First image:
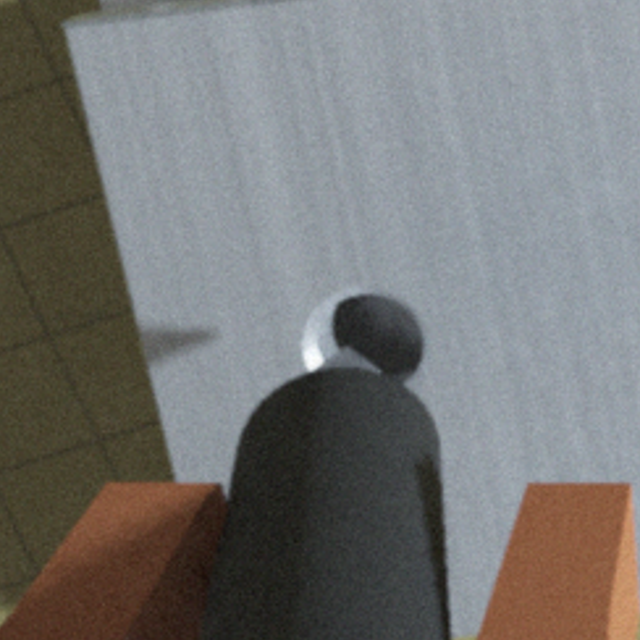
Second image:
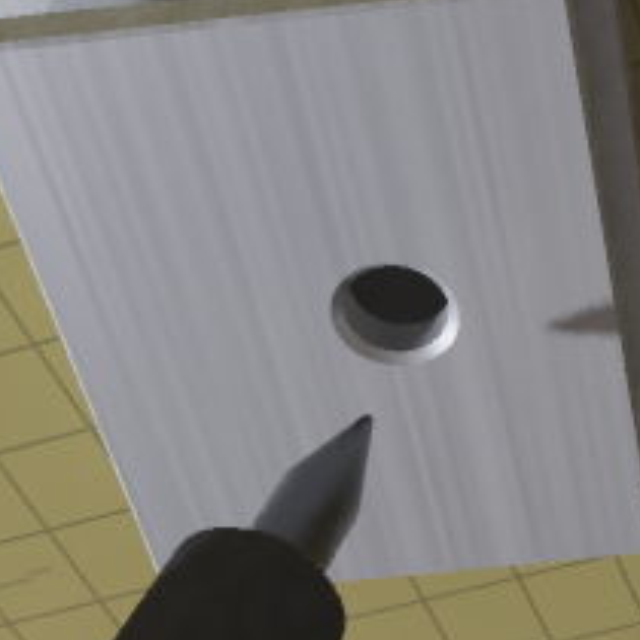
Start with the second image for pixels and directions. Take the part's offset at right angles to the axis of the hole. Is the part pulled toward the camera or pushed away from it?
pushed
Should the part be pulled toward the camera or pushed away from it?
pulled
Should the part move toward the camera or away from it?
toward
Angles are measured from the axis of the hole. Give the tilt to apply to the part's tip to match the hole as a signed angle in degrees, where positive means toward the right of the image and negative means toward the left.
-15°
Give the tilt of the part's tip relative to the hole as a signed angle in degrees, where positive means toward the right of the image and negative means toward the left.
+15°
